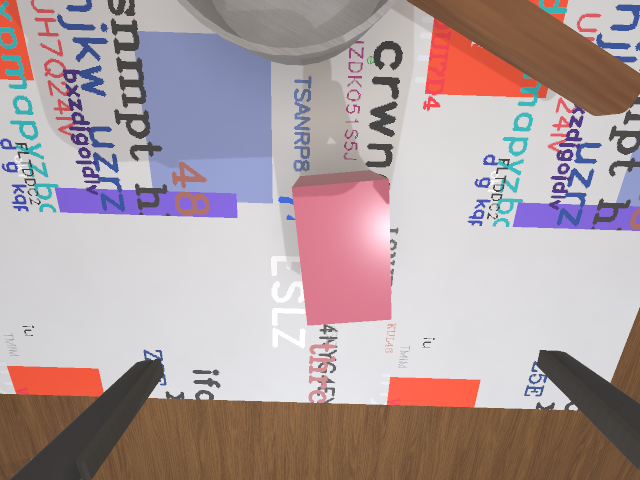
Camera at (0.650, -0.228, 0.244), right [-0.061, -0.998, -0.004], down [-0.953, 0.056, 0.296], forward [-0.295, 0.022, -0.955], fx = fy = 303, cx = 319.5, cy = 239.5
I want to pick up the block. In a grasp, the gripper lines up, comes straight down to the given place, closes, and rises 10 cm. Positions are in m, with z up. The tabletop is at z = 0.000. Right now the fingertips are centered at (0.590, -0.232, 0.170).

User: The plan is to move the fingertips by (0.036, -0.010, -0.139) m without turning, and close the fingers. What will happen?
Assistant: It's held firmly, and lifts cleanly.
